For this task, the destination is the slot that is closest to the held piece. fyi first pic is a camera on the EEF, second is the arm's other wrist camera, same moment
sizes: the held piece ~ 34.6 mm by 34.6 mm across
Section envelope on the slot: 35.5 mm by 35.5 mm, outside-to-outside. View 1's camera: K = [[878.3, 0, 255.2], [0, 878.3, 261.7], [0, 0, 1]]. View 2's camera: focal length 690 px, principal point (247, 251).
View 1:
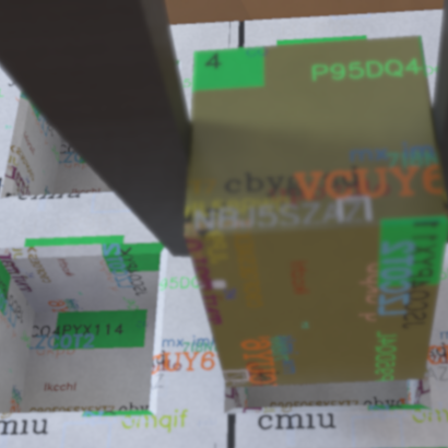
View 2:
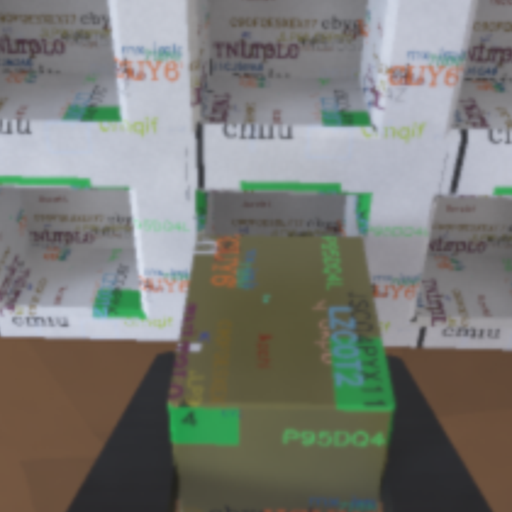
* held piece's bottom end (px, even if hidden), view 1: (320, 300)
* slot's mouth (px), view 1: (323, 318)
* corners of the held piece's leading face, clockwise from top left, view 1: (231, 231), (401, 222), (420, 377), (229, 385)
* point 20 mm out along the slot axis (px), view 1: (321, 268)
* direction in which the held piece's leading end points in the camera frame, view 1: [0.09, 0.54, 0.83]
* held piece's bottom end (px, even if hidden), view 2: (277, 299)
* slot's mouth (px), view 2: (280, 261)
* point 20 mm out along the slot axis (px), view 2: (280, 318)
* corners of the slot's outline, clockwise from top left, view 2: (202, 195), (363, 199), (348, 319), (207, 315)
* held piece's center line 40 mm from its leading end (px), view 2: (278, 440)
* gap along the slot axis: 12 mm
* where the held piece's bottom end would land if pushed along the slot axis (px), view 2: (277, 267)
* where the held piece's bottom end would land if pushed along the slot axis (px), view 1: (321, 327)
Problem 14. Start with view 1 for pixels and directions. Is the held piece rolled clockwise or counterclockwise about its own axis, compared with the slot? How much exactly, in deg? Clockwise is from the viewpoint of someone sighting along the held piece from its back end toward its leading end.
counterclockwise, 1°
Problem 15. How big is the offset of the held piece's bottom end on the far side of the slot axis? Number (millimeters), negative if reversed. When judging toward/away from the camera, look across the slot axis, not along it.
-2
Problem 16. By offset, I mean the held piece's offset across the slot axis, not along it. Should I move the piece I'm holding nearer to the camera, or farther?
I should move it farther.
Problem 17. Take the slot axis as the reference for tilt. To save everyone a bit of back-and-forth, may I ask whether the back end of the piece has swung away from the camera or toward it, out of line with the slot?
Away
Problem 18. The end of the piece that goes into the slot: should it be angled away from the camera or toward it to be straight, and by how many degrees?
Away from the camera, 2°
